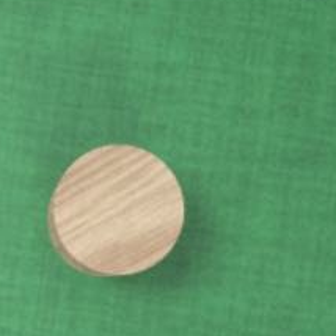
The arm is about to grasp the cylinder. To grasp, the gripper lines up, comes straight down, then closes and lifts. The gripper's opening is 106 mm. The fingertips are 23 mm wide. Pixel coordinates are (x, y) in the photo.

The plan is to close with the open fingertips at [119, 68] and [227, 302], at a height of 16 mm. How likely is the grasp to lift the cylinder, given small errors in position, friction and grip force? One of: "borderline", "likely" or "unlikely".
unlikely
